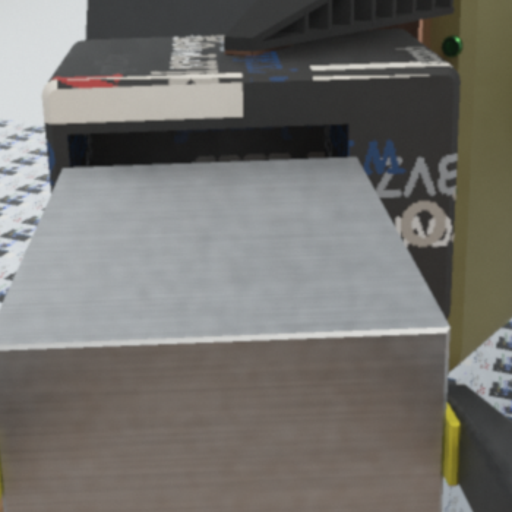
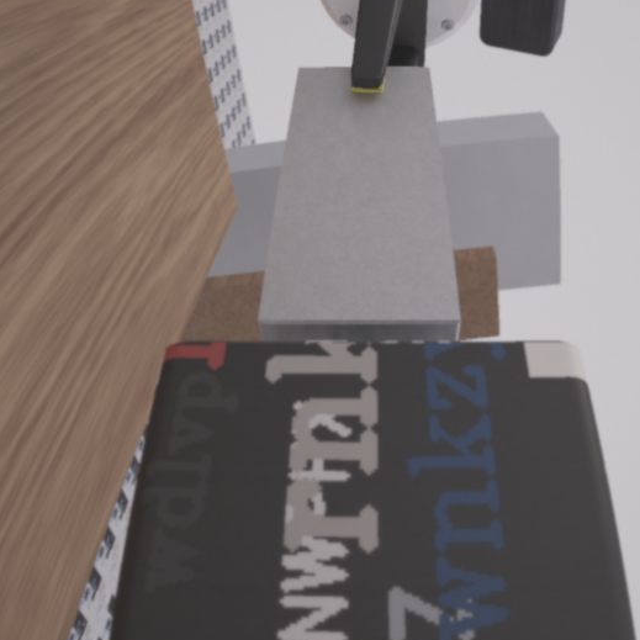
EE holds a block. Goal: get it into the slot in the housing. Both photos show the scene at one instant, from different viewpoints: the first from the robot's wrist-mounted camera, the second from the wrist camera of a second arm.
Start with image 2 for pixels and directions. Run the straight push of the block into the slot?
Yes. It's lined up and straight, so push it straight in.
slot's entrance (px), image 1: [211, 220]
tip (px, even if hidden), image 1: [213, 254]
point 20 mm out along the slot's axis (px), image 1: [213, 253]
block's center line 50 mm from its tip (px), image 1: [218, 369]
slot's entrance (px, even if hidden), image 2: [362, 508]
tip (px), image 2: [361, 409]
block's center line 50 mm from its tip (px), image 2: [363, 221]
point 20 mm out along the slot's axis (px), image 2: [363, 405]
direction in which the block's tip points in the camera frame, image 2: [0.00, 0.74, -0.67]
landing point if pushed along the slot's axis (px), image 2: [360, 507]
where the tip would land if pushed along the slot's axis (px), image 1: [212, 222]
